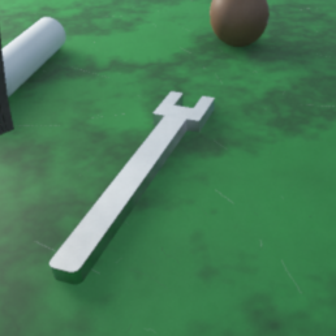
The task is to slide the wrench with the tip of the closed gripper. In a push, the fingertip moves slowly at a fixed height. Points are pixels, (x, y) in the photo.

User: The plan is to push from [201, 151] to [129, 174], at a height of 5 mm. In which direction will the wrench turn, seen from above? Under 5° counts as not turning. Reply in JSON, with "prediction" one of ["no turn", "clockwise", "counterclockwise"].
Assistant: {"prediction": "clockwise"}
